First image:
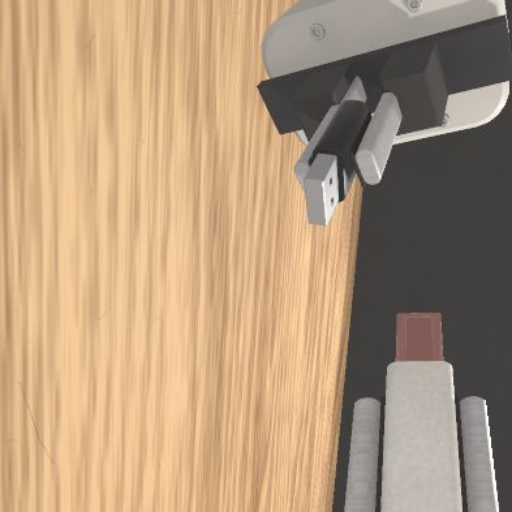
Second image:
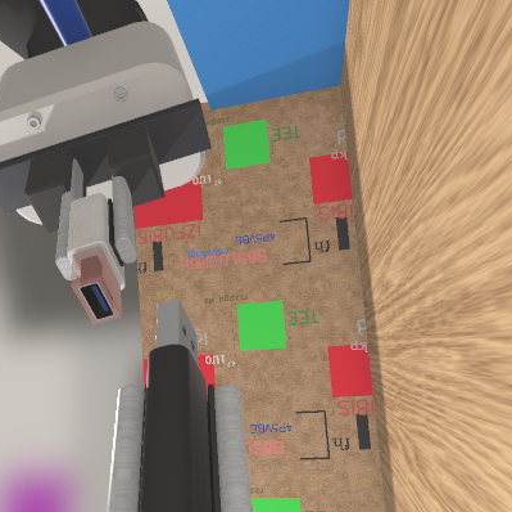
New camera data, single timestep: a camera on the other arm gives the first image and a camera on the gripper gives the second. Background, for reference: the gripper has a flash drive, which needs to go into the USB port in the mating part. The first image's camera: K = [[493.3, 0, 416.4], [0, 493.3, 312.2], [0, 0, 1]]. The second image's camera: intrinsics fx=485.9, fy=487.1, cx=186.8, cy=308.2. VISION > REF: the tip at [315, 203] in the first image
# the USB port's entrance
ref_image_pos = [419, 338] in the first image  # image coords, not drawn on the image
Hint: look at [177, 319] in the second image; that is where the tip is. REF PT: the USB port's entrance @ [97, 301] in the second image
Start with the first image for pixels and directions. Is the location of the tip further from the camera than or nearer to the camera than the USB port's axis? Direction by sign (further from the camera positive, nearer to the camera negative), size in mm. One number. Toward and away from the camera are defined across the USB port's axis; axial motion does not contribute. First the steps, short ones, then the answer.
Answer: The first image: tip at [315, 203], USB port at [419, 338]
The second image: tip at [177, 319], USB port at [97, 301]
Let g be the gap along the axis, d the offset away from the first image's camera, and s the offset to the right in the first image
s ≈ -24.9 mm
In the first image it looks 30.7 mm out along the axis: 0.76 g - 0.64 d - 0.1 s = 30.7
In the second image it looks 3.6 mm out along the axis: 0.67 g + 0.63 d + 0.38 s = 3.6
Solving: g = 28.8 mm, d = -9.9 mm
Final answer: -9.9
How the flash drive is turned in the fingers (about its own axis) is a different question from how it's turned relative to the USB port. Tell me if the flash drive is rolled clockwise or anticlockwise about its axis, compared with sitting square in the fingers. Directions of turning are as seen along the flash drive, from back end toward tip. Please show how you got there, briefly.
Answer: Across its tip, its midline runs from [305, 202] to [325, 204]
Square in the fingers, that would run from [306, 205] to [324, 201]
So it's rolled about 19° anticlockwise
Final answer: anticlockwise
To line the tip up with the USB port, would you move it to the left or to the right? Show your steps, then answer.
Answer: Tip at [315, 203], USB port at [419, 338]
Gap along the axis ≈ 28.7 mm
Pushed straight in, it lands at [294, 292]
Its miss has a component of 128.1 px to the left
Scale that way ≈ 5.14 px/mm
Offset = 128.1 / 5.14 = 24.9 mm
Final answer: right
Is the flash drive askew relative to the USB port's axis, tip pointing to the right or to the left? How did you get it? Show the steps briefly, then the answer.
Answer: Tip at [315, 203]
30 mm back along its center line: [345, 143]
If it were straight, that would be at [330, 139]
The difference has a component of 15.5 px to the right
At about 3.79 px/mm, that's 15.5 / 3.79 = 4.1 mm
Its back end leans asin(4.1 / 30) = 8° that way, so its tip points to the left
Final answer: left
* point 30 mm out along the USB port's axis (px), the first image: [417, 246]
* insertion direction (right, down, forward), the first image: [0.01, 0.72, -0.69]
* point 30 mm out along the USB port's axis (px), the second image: [97, 391]
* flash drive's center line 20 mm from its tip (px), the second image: [177, 404]
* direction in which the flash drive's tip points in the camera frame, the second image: [-0.01, -0.73, 0.68]
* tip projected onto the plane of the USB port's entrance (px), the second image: [164, 237]
